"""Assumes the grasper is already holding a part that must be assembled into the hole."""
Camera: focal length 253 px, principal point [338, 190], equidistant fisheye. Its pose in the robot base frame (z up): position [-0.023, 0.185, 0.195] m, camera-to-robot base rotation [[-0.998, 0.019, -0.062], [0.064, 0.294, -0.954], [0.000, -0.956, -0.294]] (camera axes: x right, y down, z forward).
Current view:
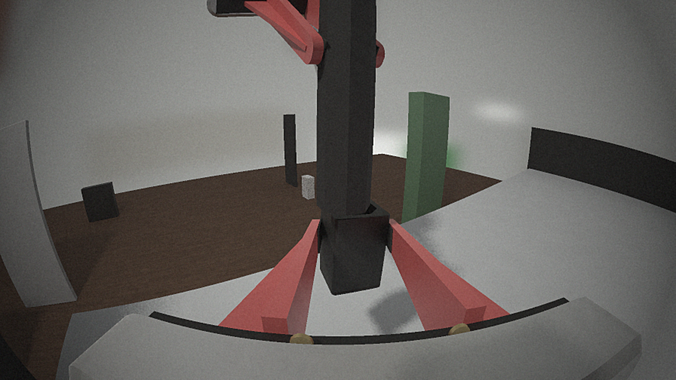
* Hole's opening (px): [354, 206]
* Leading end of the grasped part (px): [343, 205]
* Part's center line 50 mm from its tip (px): [346, 105]
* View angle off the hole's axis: 70 degrees
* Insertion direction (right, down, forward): [-0.04, 0.96, 0.28]
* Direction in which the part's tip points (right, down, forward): [-0.02, 0.95, 0.30]

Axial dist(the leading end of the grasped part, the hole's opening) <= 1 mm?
No
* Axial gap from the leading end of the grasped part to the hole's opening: 8.5 mm
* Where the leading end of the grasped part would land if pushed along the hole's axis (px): [342, 220]
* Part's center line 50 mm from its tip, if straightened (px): [348, 105]

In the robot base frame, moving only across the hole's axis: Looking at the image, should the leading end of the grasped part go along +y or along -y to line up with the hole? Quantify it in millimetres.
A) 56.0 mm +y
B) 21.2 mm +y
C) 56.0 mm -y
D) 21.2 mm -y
D

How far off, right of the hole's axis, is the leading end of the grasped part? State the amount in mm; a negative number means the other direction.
-5.9

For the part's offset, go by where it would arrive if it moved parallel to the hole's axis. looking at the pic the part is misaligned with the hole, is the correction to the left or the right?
to the right

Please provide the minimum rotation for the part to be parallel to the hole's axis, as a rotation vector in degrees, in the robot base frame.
[1, -1, 0]

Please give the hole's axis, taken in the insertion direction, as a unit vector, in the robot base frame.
[0.05, 0.01, -1.00]

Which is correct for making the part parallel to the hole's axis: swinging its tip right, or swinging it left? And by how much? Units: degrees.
Left, 1 degree

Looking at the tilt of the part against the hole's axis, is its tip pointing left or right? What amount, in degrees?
Right, 1 degree

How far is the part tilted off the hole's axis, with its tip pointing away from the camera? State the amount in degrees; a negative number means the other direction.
+2

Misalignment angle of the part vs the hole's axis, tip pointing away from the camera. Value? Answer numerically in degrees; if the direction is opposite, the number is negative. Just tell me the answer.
+2

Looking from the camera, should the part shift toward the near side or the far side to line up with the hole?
Far side

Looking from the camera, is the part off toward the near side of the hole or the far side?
Near side
